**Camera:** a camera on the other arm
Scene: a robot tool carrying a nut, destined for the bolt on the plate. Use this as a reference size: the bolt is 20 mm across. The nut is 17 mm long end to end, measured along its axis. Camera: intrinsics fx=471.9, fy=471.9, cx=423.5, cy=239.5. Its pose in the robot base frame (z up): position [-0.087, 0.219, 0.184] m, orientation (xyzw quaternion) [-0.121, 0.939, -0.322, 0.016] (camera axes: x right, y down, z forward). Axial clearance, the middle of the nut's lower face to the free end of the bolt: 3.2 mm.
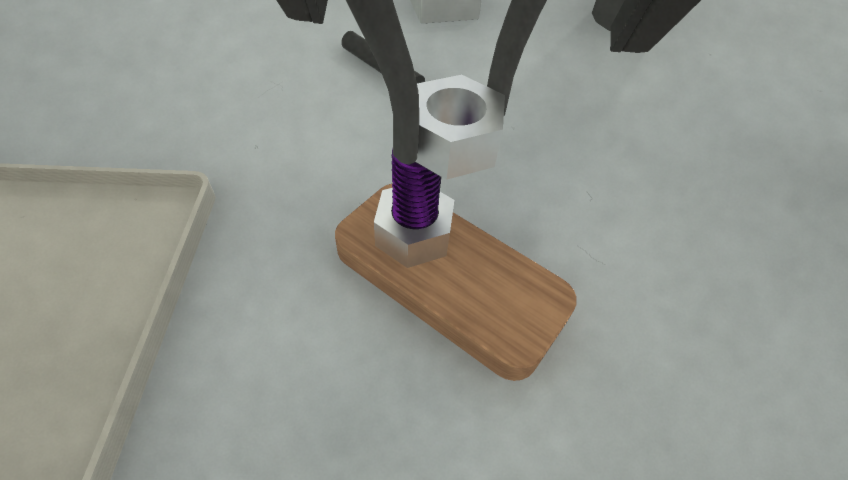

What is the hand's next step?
Shift the nut 0.0123 m left and 0.0011 m towards the camera. Then guide it straight on.
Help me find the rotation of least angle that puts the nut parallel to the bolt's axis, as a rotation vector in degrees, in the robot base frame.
[0, 0, 0]
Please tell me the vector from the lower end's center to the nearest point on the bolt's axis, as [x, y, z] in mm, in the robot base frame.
[12.0, 3.1, 0.0]
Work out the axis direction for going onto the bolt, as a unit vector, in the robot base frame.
[0.00, 0.00, -1.00]
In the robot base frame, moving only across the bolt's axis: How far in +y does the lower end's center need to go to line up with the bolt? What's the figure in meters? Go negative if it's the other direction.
0.0031
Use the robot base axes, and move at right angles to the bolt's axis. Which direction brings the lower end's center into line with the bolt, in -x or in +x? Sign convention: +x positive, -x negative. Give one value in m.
0.0120
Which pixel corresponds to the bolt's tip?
[418, 150]
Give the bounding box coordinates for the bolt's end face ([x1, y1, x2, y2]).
[393, 134, 442, 167]
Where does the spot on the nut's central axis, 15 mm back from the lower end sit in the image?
[456, 110]
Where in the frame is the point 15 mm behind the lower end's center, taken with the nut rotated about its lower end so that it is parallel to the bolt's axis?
[456, 110]
